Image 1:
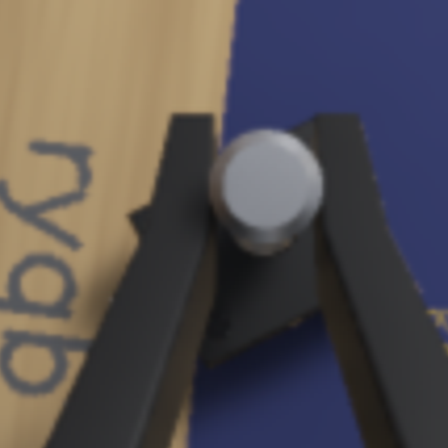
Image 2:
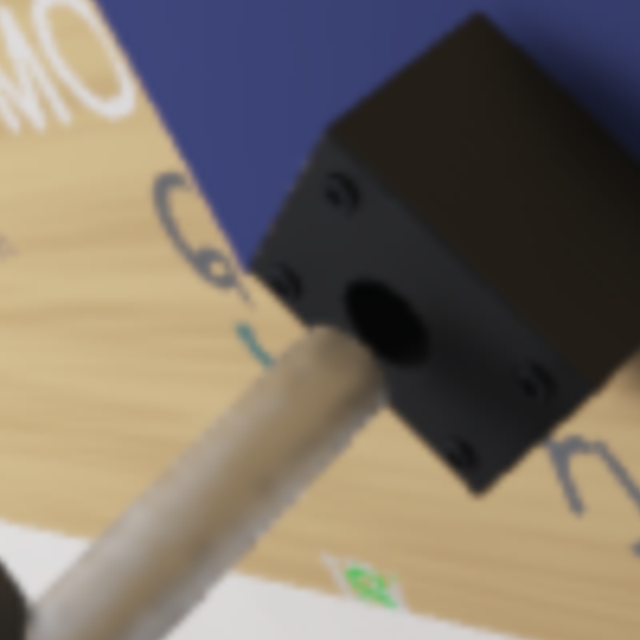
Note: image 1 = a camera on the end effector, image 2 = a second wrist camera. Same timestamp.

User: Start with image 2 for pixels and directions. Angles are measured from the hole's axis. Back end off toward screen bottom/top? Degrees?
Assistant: Toward screen bottom, 3°
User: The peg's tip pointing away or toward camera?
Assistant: away
